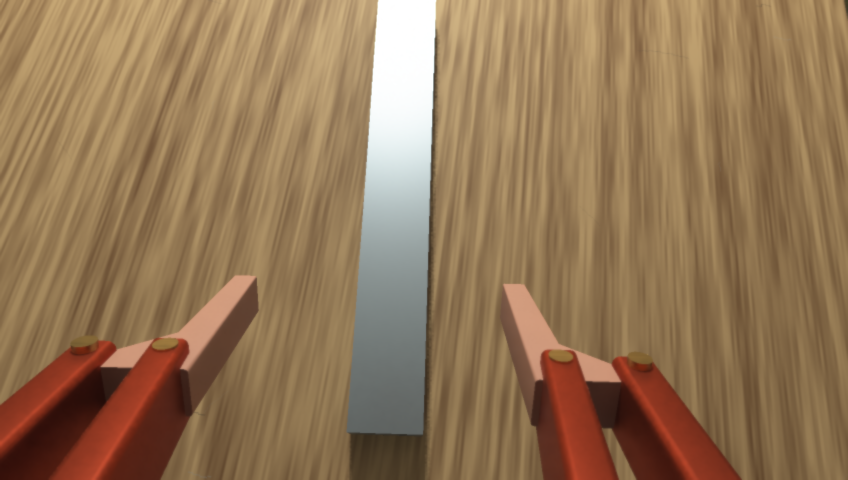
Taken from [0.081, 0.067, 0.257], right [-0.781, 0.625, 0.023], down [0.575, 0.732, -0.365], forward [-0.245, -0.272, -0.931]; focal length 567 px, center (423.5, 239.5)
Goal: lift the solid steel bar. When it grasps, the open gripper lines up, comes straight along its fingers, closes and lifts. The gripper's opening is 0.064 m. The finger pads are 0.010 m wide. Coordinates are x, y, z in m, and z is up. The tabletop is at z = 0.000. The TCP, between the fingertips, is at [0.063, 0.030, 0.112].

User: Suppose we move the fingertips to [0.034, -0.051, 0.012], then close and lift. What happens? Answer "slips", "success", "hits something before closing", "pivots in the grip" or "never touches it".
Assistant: hits something before closing

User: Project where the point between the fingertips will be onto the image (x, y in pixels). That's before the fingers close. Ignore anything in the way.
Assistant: [334, 189]

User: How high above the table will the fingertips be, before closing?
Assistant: 0.012 m
